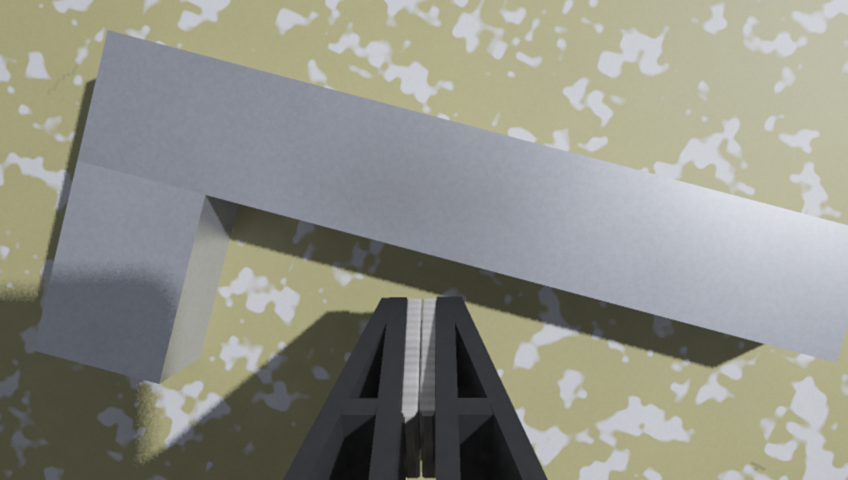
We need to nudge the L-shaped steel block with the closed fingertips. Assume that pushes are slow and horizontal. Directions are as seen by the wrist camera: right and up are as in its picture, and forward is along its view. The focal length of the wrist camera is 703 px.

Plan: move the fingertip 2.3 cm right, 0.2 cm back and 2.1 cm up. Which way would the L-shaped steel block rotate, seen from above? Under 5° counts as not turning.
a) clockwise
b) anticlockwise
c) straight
b

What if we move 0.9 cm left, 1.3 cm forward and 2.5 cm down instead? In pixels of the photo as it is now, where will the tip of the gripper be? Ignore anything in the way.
[373, 466]

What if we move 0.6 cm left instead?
[382, 331]

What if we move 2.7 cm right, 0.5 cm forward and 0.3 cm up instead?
[588, 307]
